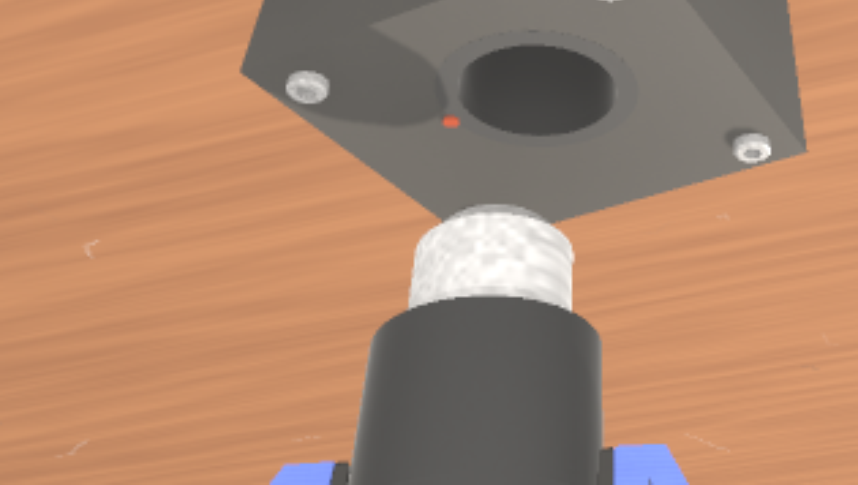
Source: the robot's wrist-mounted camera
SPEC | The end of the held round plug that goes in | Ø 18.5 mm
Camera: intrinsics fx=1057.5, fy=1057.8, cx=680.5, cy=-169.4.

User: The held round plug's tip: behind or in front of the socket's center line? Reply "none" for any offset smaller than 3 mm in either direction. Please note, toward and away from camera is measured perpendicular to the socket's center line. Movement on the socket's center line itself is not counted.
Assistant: Behind

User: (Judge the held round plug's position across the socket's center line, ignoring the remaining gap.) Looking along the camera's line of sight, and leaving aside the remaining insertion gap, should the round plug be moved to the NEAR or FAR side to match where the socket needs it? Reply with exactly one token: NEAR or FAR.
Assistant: NEAR

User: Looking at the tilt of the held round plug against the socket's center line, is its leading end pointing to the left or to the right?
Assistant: Left

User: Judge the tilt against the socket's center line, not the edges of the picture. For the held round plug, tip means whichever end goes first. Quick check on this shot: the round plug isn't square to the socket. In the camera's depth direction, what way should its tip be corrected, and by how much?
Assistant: Toward the camera, 3°
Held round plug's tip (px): (496, 232)
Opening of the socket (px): (537, 92)
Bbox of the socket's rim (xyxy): [457, 45, 616, 135]
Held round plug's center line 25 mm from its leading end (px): (479, 459)
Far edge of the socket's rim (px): (532, 135)
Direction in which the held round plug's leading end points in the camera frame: [-0.06, -0.64, 0.76]
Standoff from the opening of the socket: 11 mm
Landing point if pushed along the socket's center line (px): (504, 154)
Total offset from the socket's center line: 15 mm
